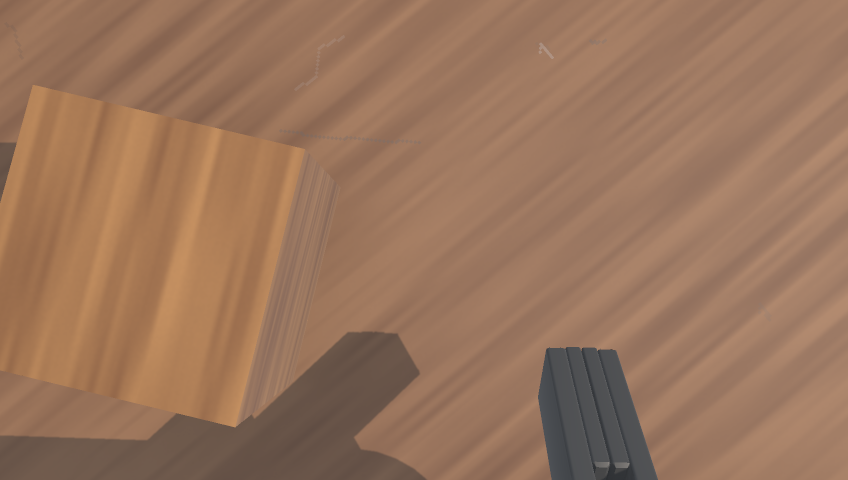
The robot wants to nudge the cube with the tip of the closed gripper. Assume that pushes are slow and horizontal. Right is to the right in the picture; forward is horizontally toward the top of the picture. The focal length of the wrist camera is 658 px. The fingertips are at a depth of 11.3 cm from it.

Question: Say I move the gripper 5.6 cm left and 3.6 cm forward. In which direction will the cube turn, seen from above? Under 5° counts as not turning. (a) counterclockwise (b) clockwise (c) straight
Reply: a
